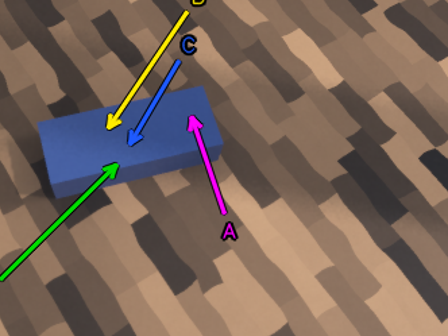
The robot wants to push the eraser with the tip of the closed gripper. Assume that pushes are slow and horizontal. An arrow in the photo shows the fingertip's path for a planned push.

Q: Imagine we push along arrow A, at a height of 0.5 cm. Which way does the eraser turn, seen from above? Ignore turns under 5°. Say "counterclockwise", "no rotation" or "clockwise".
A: counterclockwise
